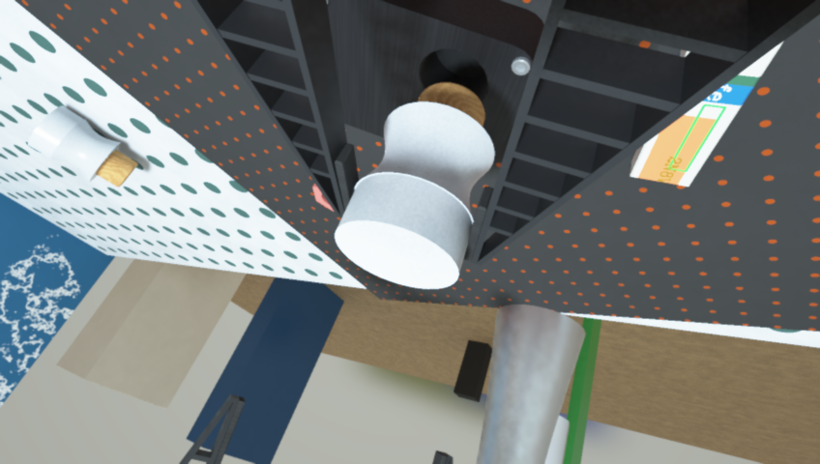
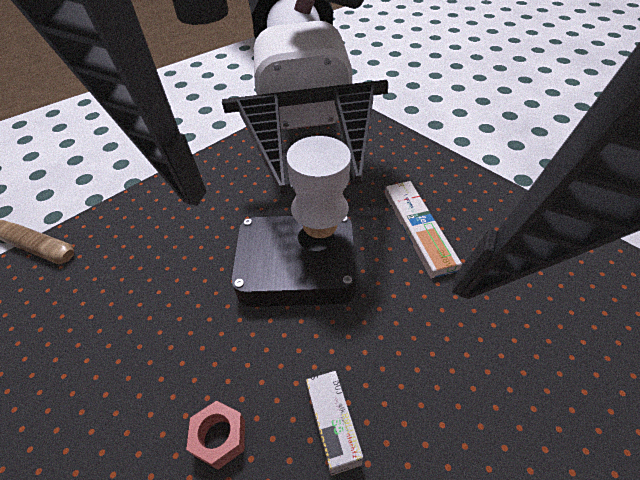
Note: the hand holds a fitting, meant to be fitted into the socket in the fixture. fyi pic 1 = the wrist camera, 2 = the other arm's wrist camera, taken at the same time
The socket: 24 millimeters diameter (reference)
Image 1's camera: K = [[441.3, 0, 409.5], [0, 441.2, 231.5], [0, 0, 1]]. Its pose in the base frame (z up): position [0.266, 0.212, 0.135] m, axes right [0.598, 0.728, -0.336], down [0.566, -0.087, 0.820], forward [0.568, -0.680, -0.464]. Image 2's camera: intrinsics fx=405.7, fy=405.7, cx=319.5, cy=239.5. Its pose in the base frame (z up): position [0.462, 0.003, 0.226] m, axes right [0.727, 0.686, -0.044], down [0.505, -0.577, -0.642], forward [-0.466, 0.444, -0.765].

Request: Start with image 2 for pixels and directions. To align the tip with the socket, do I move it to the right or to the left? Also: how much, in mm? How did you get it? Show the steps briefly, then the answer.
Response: Tip at x=320, y=225, socket at x=315, y=236
Gap along the axis ≈ 11.8 mm
Pushed straight in, it lands at x=320, y=237
Its miss has a component of 4.9 px to the right
Scale that way ≈ 1.48 px/mm
Offset = 4.9 / 1.48 = 3.3 mm
=> Left, 3.3 mm
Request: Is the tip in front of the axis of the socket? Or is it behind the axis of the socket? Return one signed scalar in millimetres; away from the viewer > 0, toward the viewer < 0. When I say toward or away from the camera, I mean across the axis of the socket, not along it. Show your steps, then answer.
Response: Image 2: tip at x=320, y=225, socket at x=315, y=236
Image 1: tip at x=451, y=109, socket at x=452, y=80
Let g be the gap along the axis, d the offset away from image 2's camera, and s the offset to the right in image 2
s ≈ 3.3 mm
In image 2 it looks 7.0 mm out along the axis: 0.65 g + 0.76 d - 0.01 s = 7.0
In image 1 it looks 8.2 mm out along the axis: 0.68 g - 0.72 d - 0.13 s = 8.2
Solving: g = 11.8 mm, d = -0.8 mm
=> -0.8
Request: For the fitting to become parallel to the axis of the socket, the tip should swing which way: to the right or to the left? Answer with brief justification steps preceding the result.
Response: Tip at x=320, y=225
50 mm back along its center line: x=318, y=165
If it were straight, that would be at x=316, y=165
The difference has a component of 2.7 px to the right
At about 1.78 px/mm, that's 2.7 / 1.78 = 1.5 mm
Its tail end leans asin(1.5 / 50) = 2° that way, so its tip points to the left
=> Right
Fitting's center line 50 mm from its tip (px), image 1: x=404, y=235
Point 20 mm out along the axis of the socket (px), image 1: x=434, y=121
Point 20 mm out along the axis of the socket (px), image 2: x=314, y=216
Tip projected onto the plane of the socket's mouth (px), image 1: x=461, y=85
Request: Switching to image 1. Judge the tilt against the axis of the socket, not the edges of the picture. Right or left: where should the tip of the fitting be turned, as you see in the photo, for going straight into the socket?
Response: right
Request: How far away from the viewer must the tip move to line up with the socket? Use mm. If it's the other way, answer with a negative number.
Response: -0.3
